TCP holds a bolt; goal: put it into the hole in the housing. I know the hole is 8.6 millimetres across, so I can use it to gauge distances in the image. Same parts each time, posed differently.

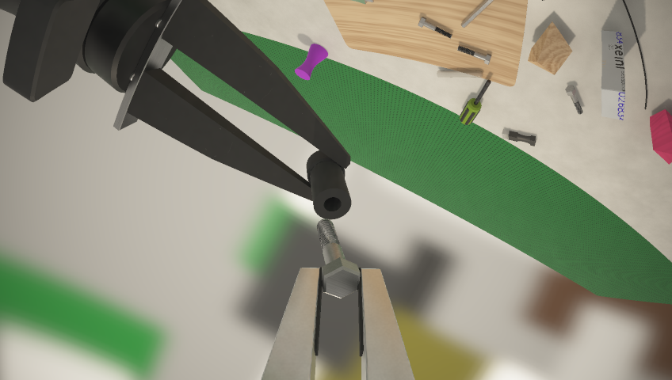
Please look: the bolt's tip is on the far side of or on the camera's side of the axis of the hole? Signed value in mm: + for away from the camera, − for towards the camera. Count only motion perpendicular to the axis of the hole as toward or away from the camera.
4.3
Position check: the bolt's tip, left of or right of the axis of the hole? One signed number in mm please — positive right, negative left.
-5.4

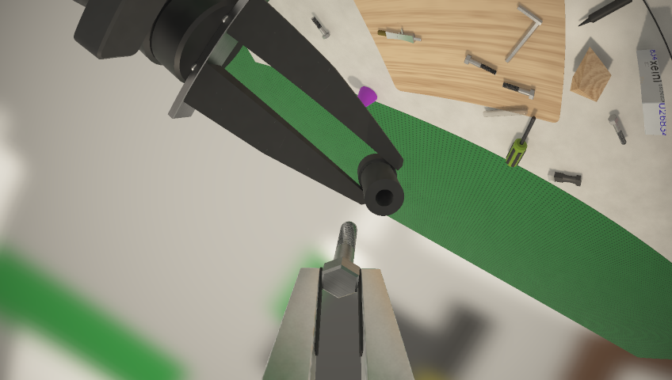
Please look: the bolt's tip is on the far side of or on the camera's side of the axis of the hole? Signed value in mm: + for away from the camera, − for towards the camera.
11.2
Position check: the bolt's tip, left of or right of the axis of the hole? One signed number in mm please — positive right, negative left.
-18.7

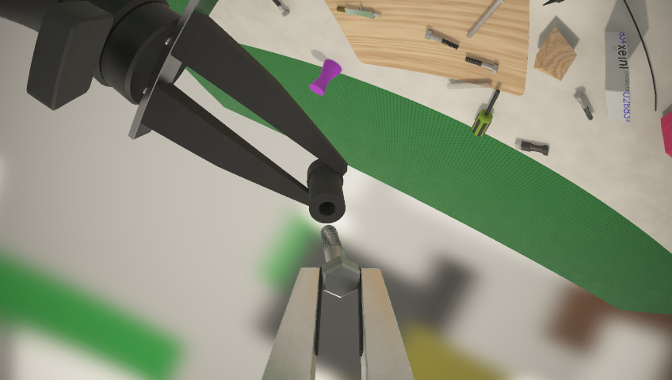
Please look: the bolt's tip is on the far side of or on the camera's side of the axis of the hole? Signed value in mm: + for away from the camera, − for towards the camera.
3.8

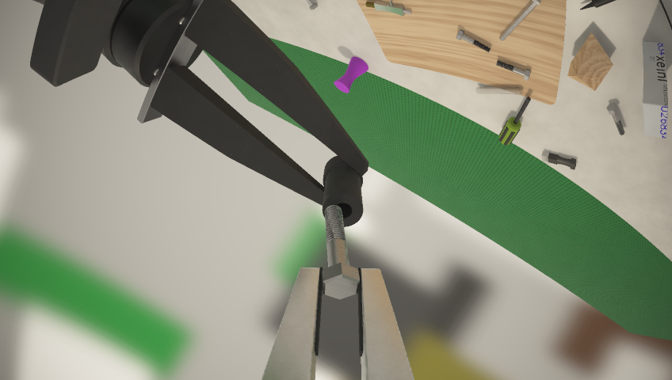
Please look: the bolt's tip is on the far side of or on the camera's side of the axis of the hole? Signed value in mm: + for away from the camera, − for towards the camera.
0.1
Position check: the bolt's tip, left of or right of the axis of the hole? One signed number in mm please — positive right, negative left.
-4.3

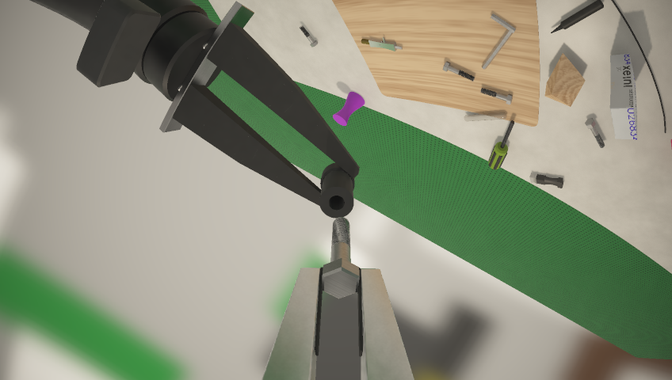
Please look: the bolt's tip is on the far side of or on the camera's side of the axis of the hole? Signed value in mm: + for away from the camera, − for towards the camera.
0.5
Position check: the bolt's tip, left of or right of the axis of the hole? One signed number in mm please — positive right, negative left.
2.7

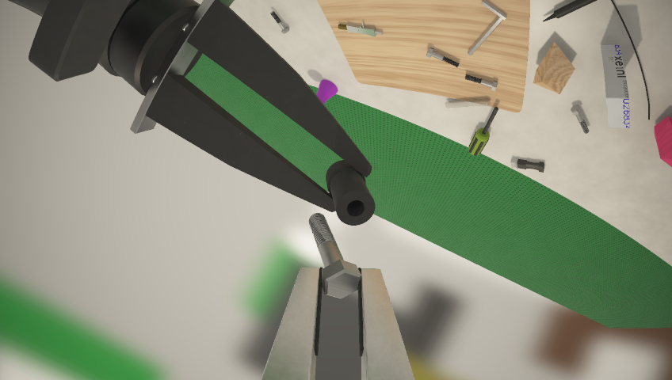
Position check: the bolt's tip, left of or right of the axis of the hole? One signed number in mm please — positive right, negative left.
-18.8

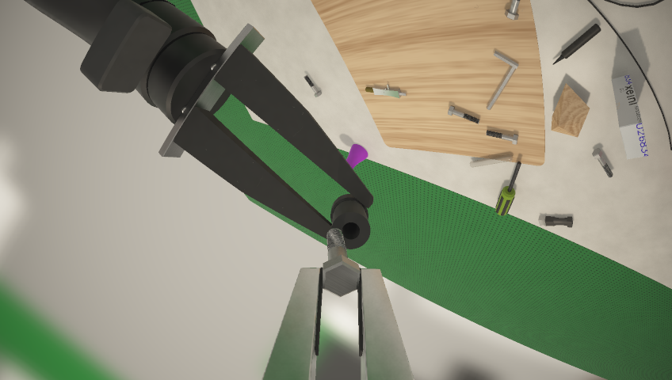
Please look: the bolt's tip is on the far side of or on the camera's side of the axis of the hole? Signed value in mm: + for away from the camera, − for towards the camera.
2.1
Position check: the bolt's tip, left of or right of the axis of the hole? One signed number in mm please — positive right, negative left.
-7.7

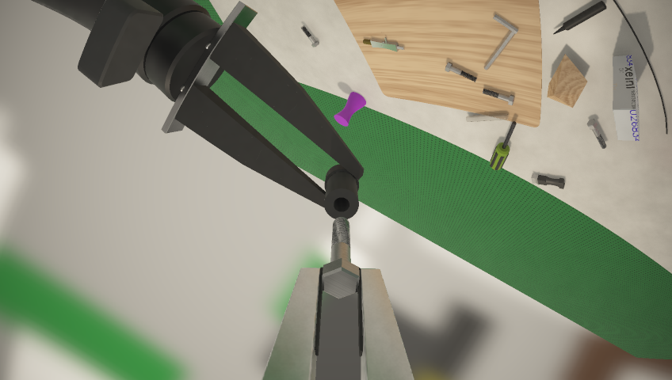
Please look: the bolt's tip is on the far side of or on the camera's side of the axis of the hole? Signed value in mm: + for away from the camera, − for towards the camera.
0.0
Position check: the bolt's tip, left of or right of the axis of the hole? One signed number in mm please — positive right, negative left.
0.0
